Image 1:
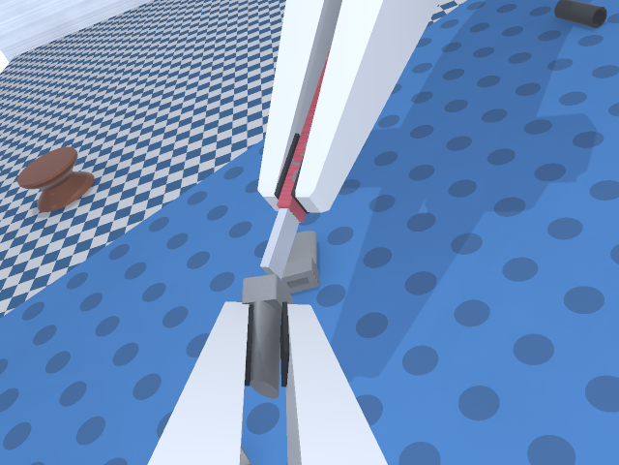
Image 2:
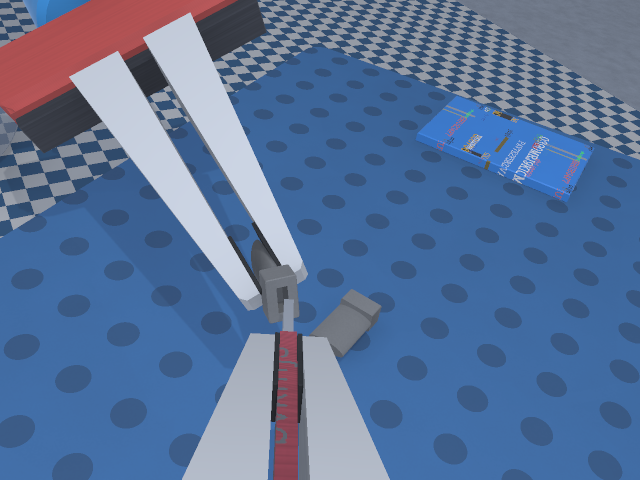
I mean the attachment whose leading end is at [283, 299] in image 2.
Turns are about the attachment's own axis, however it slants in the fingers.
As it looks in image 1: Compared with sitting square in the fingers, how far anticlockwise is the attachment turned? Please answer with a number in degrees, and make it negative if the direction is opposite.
21

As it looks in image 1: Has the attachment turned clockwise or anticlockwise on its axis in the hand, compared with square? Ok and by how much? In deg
anticlockwise, 21 degrees
